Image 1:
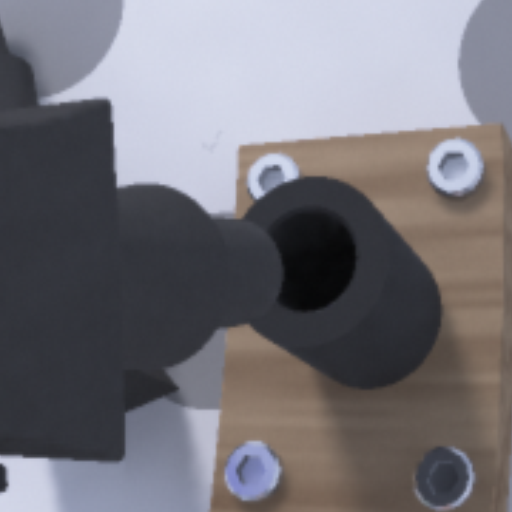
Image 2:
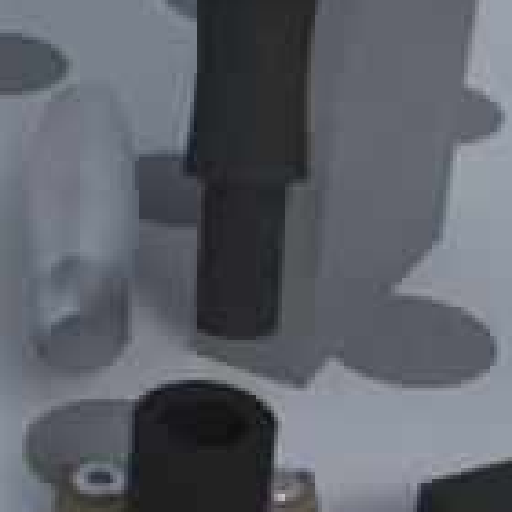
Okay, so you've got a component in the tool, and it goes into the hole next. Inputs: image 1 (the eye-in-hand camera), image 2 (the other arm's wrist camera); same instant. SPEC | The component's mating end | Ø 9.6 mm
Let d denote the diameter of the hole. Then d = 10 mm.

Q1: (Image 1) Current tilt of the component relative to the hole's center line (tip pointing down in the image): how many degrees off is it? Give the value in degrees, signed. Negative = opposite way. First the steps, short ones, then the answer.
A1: Tip at x=235, y=272
30 mm back along its center line: x=71, y=280
If it were straight, that would be at x=76, y=164
The difference has a component of 105.6 px down in the image
At about 13.45 px/mm, that's 105.6 / 13.45 = 7.9 mm
Its rear end leans asin(7.9 / 30) = 15° that way, so its tip points up in the image
Answer: -15

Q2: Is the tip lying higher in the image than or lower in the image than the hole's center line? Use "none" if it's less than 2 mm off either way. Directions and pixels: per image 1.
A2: lower

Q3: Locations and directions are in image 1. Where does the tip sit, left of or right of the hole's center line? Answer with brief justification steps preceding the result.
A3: Tip at x=235, y=272, hole at x=306, y=260
Gap along the axis ≈ 10.3 mm
Pushed straight in, it lands at x=273, y=299
Its miss has a component of 37.9 px left
Scale that way ≈ 9.76 px/mm
Offset = 37.9 / 9.76 = 3.9 mm
Answer: left

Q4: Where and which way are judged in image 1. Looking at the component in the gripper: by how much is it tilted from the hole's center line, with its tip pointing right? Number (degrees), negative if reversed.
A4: 3
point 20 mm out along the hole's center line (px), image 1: x=230, y=197
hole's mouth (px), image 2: x=204, y=420
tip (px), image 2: x=236, y=328
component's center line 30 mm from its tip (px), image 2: x=252, y=71
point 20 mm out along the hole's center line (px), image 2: x=218, y=273
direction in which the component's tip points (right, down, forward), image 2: [-0.03, 0.95, 0.30]
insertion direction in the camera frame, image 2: [-0.02, 0.84, 0.55]
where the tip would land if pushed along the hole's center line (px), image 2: x=228, y=402

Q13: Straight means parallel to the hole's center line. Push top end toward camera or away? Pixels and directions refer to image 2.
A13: toward

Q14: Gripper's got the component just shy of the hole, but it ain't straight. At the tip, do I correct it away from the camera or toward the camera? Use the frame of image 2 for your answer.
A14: Away
